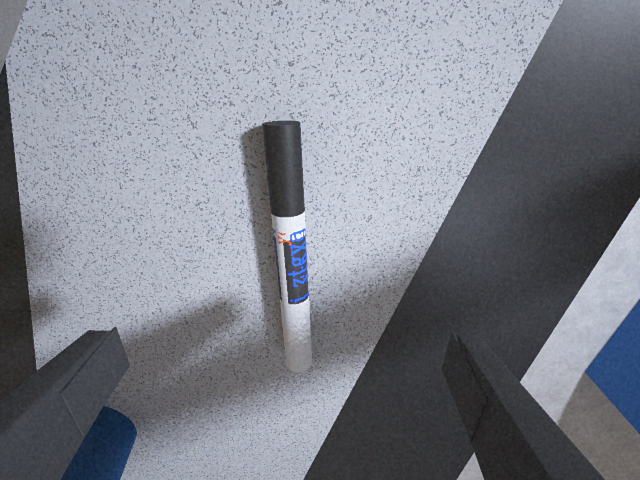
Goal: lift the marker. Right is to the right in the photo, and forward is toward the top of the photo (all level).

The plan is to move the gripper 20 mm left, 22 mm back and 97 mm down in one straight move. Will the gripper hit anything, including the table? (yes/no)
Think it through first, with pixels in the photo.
Path of the gripper's tip: [284, 348] to [270, 251]
Height above the table: 84 mm to -12 mm
After 89 mm, a finger hits the table at [184, 245].
Answer: yes

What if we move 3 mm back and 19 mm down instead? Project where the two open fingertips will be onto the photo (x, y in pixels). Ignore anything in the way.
[156, 311] and [425, 314]

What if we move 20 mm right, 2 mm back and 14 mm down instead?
[208, 321] and [490, 324]

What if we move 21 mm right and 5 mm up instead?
[191, 359] and [529, 364]

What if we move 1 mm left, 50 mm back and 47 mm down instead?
[203, 351] and [394, 354]

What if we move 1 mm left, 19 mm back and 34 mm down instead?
[179, 318] and [405, 321]

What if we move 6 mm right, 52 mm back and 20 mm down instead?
[200, 404] and [423, 407]
